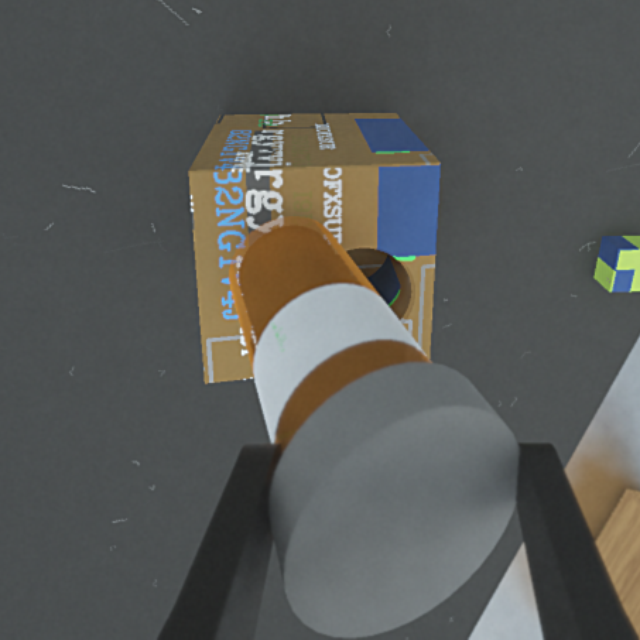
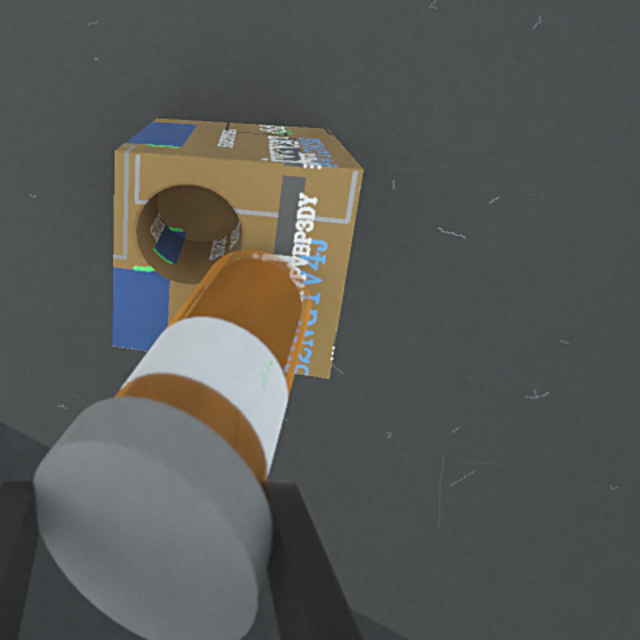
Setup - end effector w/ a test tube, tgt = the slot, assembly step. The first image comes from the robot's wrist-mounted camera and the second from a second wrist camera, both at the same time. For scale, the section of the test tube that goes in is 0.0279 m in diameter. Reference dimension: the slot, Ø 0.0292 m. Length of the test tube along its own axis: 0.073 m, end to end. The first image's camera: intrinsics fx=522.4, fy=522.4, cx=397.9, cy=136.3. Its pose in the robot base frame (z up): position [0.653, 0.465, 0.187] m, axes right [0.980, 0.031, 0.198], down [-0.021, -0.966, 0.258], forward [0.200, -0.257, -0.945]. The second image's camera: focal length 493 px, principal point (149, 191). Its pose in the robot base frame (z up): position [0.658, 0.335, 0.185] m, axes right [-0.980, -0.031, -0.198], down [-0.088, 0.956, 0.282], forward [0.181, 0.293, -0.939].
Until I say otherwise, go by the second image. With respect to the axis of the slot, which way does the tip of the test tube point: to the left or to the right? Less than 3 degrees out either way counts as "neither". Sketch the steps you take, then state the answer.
Tip at (256, 297)
50 mm back along its center line: (192, 428)
If it were straight, that would be at (258, 440)
The difference has a component of 66.5 px to the left
At about 5.96 px/mm, that's 66.5 / 5.96 = 11.2 mm
Its back end leans asin(11.2 / 50) = 13° that way, so its tip points to the right
Answer: Right

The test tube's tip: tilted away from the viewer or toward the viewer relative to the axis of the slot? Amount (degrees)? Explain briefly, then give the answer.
If it were straight, the test tube would be seen about 28° from end-on
It's seen about 31° from end-on
Its back end leans 31 - 28 = 3° away from the viewer, so its tip points toward the viewer
Answer: Toward, 3 degrees

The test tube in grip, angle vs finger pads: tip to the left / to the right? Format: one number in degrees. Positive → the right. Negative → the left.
24

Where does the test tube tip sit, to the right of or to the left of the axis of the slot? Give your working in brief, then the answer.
Tip at (256, 297), slot at (187, 237)
Gap along the axis ≈ 4.1 mm
Pushed straight in, it lands at (256, 290)
Its miss has a component of 75.3 px to the right
Scale that way ≈ 3.74 px/mm
Offset = 75.3 / 3.74 = 20.1 mm
Answer: Right

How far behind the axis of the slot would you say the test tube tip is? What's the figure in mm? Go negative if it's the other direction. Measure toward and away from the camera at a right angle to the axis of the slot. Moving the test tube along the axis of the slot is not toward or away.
12.2

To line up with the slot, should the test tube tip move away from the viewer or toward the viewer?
Toward

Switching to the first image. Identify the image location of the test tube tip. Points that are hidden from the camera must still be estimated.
(286, 267)

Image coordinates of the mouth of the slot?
(360, 298)

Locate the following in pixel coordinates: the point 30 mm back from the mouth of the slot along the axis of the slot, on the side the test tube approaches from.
(377, 374)

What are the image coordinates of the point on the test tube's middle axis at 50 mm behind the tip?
(353, 400)

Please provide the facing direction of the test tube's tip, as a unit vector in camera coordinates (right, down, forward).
[-0.41, -0.23, 0.88]

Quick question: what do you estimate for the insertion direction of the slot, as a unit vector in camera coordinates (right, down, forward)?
[-0.20, -0.26, 0.95]

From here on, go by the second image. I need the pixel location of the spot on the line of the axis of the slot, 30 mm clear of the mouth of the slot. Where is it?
(170, 288)

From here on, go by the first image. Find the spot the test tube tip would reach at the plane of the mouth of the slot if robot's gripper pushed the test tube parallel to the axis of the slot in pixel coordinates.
(286, 259)
